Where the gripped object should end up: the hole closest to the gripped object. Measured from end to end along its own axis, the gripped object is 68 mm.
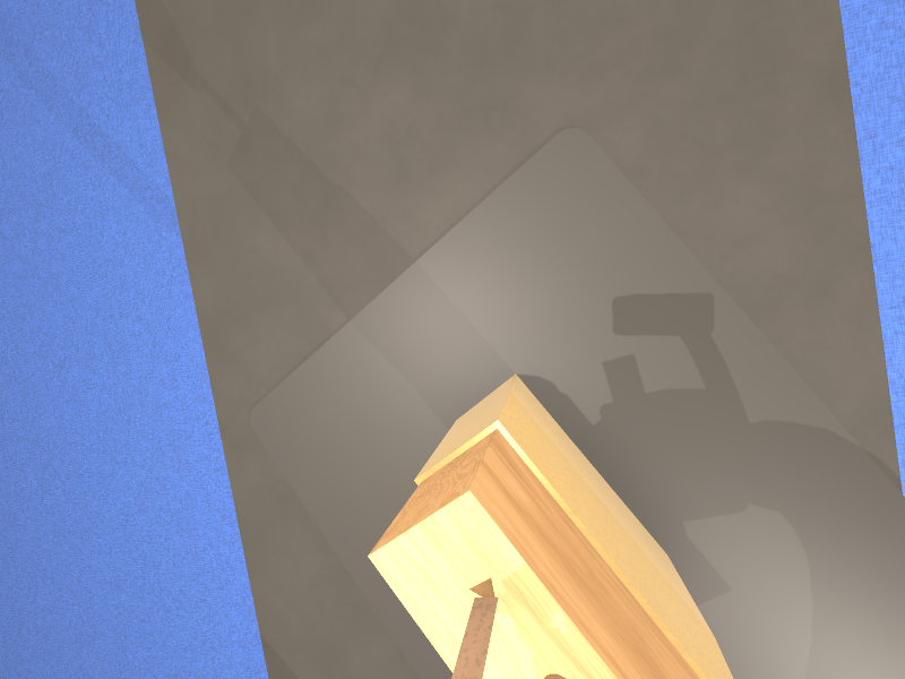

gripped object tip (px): [488, 604]
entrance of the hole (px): [485, 590]
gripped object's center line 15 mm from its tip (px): [477, 650]
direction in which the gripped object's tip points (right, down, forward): [0.30, -0.04, 0.95]
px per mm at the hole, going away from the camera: 2.6
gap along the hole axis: 2.2 mm
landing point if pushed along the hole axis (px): [489, 598]
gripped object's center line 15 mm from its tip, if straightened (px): [477, 655]
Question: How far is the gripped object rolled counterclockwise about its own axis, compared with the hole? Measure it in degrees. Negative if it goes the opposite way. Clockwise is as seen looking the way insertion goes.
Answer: -24
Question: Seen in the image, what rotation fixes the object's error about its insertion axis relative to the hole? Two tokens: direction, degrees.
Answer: anticlockwise 24
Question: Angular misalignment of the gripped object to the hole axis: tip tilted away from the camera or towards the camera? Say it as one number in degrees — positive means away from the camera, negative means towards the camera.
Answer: 6
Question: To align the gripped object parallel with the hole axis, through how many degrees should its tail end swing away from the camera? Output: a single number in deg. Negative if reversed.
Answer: 6
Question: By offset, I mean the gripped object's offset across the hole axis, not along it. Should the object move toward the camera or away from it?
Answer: toward
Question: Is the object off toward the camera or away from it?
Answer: away
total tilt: 6°
